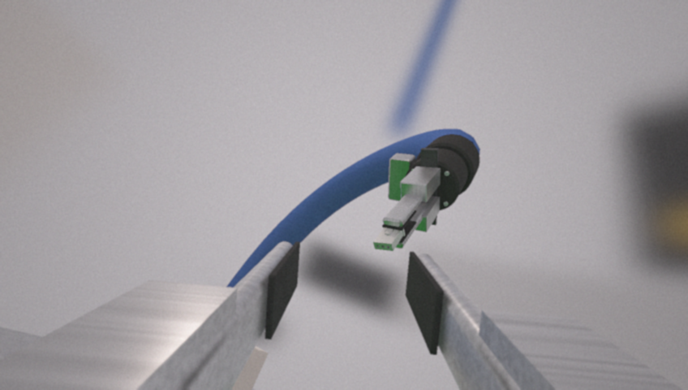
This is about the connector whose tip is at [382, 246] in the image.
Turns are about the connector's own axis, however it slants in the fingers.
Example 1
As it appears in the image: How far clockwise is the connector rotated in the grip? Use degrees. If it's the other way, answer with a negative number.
-8
